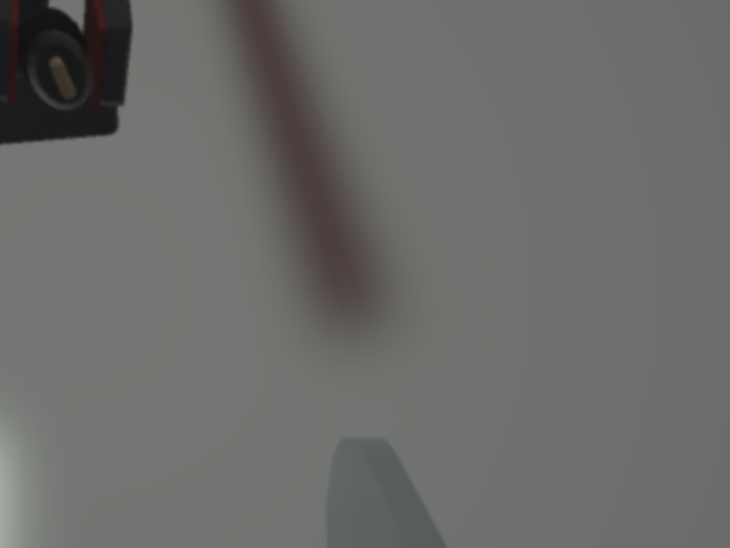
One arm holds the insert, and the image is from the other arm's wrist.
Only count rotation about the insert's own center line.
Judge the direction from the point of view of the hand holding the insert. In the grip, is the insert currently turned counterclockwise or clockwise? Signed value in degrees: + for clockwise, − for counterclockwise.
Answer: +28
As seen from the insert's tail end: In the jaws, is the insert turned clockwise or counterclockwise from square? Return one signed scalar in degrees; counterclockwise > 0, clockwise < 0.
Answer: -28
